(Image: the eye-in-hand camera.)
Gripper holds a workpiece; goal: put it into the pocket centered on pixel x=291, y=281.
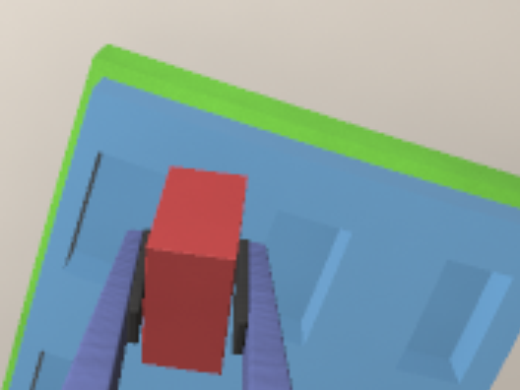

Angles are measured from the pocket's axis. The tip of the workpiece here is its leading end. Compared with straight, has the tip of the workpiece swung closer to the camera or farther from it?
closer
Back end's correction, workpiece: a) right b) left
a
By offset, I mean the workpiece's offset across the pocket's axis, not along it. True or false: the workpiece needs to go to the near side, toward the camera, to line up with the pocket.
False
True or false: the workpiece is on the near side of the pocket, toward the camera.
True
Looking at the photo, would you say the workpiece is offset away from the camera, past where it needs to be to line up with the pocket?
No
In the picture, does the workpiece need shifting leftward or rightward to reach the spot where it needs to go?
It needs shifting rightward.
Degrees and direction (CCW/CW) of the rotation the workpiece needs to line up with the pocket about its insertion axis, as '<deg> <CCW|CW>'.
12 CW
